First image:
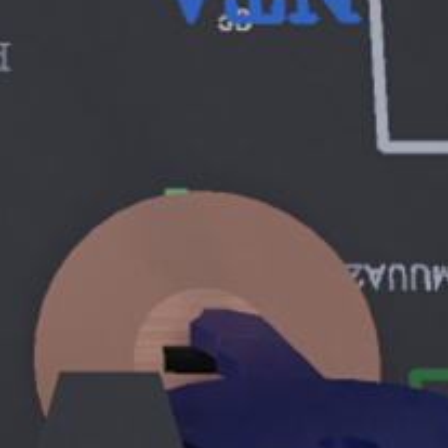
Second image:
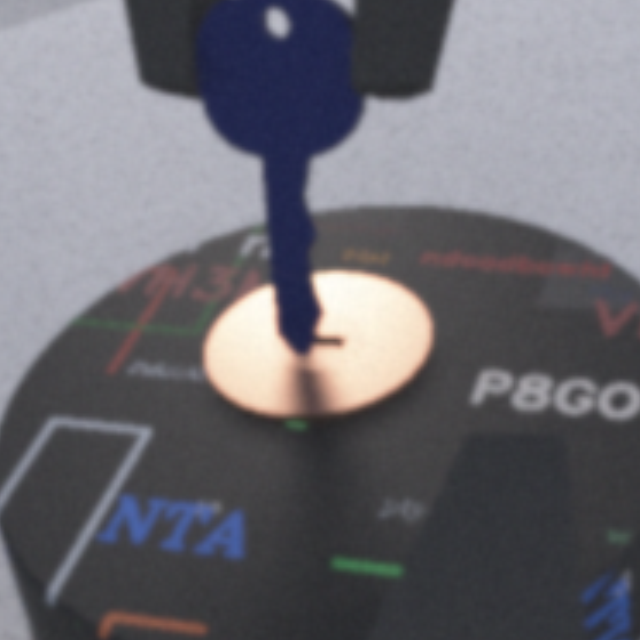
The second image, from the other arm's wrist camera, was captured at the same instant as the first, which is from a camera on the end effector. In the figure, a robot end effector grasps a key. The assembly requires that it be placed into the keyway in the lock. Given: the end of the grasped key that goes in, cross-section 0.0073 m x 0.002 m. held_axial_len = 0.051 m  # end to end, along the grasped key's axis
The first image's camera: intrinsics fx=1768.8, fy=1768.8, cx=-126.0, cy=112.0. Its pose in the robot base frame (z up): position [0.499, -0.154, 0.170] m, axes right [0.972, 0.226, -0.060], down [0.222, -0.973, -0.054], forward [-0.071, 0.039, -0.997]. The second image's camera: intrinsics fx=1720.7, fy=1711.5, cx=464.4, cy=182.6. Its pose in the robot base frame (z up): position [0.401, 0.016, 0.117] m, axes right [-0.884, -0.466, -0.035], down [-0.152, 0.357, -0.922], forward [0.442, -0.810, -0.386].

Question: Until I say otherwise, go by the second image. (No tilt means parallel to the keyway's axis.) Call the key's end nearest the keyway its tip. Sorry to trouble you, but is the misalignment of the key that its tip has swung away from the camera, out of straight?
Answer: No

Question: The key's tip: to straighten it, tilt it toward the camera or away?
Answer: Away, by 19°.

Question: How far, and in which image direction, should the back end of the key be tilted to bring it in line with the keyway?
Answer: 4° to the left

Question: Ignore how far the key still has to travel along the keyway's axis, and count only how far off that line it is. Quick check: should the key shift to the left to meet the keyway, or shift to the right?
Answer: It should shift to the right.

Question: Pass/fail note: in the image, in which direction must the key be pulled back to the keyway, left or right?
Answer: Right

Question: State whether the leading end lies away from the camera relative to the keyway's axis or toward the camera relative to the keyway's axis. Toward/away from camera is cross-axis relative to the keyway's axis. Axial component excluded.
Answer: Toward

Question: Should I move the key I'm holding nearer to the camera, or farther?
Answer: I should move it farther.
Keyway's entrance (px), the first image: (206, 359)
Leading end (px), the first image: (214, 319)
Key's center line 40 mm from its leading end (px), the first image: (323, 439)
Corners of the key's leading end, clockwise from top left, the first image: (203, 308), (226, 308), (226, 330), (202, 330)
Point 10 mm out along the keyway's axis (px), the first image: (220, 348)
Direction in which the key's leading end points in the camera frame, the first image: [0.00, -0.10, 1.00]
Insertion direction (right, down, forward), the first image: [0.06, 0.23, 0.97]
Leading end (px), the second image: (304, 353)
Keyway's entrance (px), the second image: (318, 340)
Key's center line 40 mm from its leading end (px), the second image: (281, 71)
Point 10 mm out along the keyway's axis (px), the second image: (309, 283)
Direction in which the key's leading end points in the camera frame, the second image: [0.05, 0.97, 0.23]
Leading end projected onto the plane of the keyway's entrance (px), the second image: (304, 356)
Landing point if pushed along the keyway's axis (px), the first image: (213, 320)
